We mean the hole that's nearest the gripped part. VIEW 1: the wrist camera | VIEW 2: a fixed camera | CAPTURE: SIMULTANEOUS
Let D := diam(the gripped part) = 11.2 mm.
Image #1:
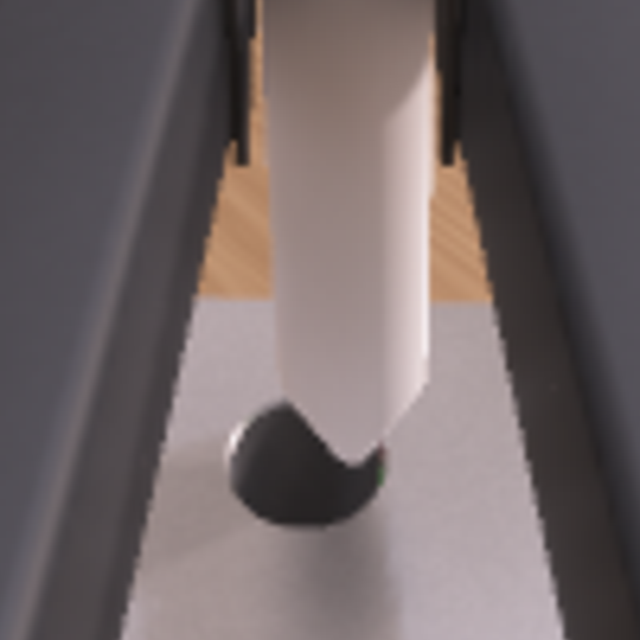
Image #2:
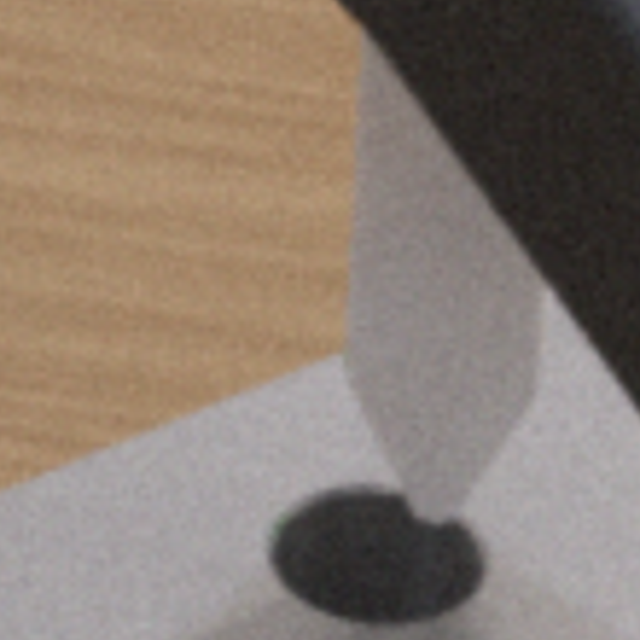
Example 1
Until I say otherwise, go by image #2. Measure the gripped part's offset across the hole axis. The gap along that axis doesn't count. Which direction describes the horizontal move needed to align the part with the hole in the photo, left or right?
Left
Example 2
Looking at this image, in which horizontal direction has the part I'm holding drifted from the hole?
To the right.
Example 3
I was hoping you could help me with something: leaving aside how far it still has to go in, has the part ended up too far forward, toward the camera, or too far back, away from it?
back
